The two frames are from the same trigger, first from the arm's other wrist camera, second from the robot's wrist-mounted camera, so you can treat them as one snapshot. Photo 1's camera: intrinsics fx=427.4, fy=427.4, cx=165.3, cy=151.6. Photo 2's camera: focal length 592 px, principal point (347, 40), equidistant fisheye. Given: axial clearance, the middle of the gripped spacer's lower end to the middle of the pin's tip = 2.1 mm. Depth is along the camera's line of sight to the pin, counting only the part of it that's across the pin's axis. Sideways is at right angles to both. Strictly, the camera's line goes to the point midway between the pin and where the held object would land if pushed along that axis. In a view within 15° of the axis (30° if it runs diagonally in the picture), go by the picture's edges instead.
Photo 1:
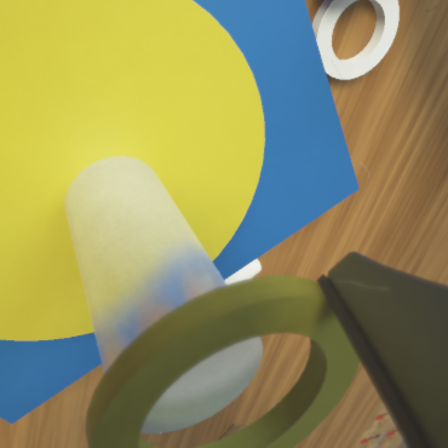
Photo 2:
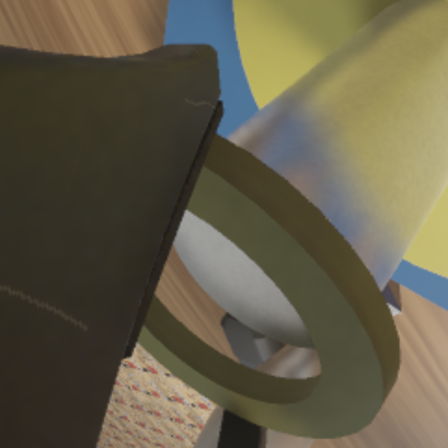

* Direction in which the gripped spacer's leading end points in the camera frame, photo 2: [0.46, -0.37, 0.81]
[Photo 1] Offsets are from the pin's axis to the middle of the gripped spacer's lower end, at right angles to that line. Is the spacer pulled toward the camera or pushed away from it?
pushed
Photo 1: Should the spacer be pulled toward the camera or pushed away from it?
pulled
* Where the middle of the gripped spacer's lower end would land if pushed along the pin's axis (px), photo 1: (219, 372)
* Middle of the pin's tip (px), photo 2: (254, 266)
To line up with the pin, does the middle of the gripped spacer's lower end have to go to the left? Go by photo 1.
Yes
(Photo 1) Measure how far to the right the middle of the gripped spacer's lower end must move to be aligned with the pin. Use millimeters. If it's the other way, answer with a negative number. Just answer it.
-5
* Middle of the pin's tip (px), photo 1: (191, 379)
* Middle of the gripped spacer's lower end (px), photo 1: (225, 384)
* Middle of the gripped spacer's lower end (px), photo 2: (218, 284)
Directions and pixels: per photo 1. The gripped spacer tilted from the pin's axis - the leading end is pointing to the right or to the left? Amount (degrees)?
0.0°
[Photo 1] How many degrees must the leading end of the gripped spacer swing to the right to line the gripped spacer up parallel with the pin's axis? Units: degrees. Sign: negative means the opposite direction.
0.0
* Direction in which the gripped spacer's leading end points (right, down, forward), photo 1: [-0.33, -0.44, 0.83]
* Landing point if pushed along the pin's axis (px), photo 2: (229, 272)
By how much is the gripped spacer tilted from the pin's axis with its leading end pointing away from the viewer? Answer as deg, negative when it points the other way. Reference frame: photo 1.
0.0
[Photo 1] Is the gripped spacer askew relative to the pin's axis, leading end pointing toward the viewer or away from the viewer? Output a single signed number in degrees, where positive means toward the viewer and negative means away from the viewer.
0.0
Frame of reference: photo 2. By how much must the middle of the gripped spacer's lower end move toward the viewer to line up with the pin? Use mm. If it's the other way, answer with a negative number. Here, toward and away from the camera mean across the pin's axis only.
5
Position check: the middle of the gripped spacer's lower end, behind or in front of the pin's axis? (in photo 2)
Behind
